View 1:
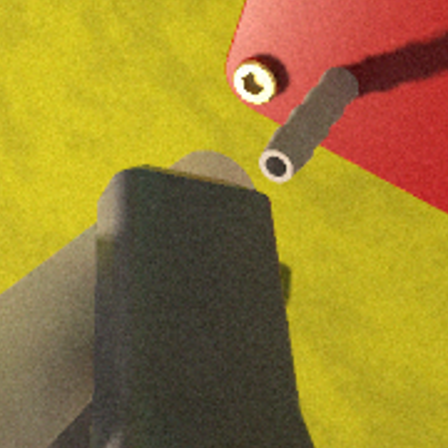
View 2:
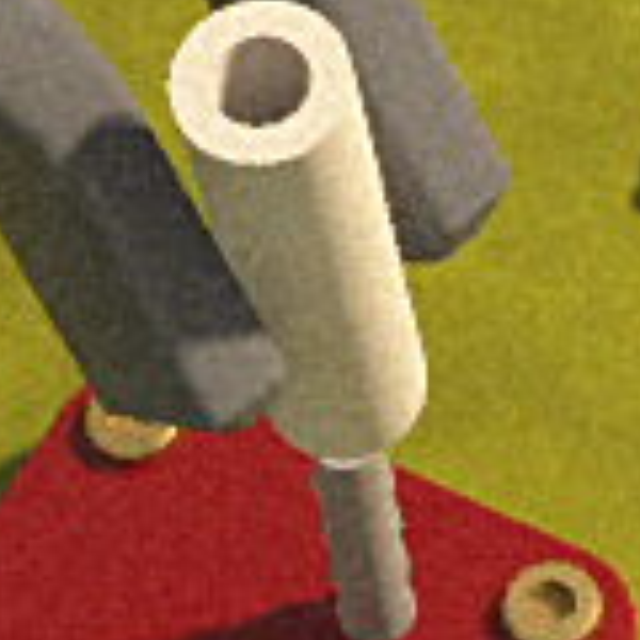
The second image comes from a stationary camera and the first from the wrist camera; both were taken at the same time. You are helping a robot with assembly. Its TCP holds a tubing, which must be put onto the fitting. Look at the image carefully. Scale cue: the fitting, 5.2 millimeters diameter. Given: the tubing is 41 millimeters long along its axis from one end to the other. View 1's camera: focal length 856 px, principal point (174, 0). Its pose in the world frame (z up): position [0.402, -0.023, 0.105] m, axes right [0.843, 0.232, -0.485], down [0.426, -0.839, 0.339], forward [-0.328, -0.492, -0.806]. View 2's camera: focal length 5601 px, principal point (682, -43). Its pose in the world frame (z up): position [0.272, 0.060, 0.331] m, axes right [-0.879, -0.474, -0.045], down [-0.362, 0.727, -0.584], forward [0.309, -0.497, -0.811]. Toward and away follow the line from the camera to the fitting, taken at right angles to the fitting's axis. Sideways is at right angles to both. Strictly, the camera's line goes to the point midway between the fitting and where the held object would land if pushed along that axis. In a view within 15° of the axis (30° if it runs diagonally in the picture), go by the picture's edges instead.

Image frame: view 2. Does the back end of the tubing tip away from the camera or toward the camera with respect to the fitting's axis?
toward

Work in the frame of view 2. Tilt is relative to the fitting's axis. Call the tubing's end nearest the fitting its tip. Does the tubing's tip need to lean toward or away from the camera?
It needs to lean toward the camera.

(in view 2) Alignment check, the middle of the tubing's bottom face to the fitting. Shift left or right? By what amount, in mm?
left, 1 mm

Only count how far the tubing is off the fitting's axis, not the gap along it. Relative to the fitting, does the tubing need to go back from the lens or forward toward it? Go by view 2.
Back from the lens, 3 mm.

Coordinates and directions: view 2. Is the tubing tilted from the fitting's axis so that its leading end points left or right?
right

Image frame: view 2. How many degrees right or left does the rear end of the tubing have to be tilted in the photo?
2.3° right.

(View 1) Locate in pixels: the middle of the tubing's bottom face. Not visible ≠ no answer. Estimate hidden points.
(214, 196)

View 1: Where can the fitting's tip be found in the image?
(275, 166)

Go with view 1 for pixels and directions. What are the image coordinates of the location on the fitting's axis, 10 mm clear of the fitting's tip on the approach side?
(237, 215)

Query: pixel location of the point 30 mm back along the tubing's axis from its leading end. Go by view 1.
(21, 368)

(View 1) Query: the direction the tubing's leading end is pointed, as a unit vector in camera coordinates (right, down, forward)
[0.49, -0.21, 0.84]

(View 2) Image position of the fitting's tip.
(346, 442)

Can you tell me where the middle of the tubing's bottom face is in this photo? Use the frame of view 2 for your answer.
(345, 385)

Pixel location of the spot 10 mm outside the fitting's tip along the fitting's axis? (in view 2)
(330, 358)

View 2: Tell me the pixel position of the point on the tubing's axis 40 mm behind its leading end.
(263, 90)

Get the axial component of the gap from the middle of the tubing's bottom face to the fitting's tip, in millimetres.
12 mm

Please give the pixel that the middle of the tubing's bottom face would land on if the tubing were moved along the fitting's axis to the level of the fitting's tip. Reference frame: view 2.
(363, 483)

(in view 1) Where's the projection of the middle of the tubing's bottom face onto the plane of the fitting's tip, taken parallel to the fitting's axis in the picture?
(261, 141)
